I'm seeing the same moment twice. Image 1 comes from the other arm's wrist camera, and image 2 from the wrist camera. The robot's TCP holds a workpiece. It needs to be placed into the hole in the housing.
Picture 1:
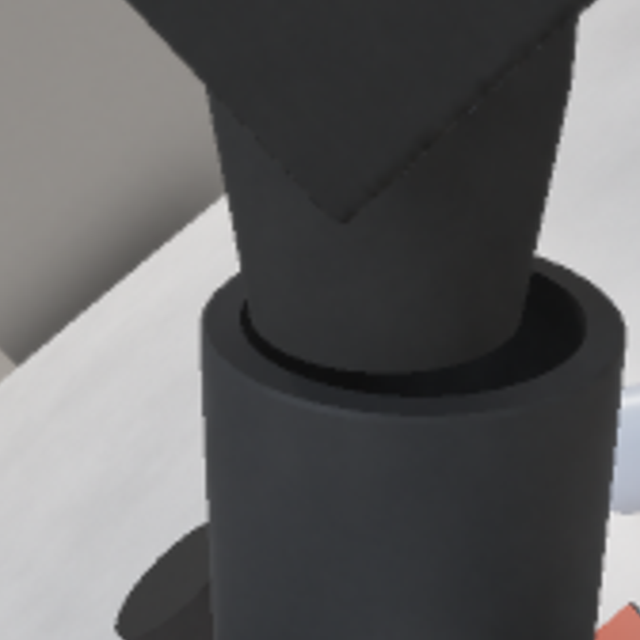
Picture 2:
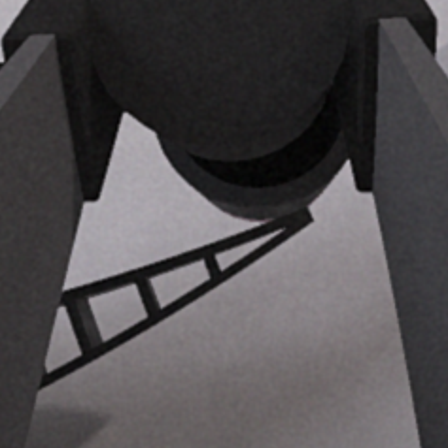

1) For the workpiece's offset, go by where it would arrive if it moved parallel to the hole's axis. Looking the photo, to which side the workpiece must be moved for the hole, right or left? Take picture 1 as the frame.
Right

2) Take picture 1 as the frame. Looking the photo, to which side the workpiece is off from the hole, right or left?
Left

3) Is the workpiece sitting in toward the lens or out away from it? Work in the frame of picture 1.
in

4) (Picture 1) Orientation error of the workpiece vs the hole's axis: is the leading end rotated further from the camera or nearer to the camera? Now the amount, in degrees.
further, 1 degree

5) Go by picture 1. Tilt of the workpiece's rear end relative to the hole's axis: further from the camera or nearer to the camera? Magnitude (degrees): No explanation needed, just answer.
nearer, 1 degree
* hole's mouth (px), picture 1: (413, 314)
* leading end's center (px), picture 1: (385, 307)
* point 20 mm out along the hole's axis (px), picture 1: (420, 72)
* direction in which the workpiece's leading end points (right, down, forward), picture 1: [-0.01, 0.89, 0.45]
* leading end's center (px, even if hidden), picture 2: (241, 91)
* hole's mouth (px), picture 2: (258, 101)
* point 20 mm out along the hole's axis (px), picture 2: (255, 70)
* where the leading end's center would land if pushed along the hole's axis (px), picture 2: (241, 93)
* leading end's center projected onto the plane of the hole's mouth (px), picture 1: (385, 324)
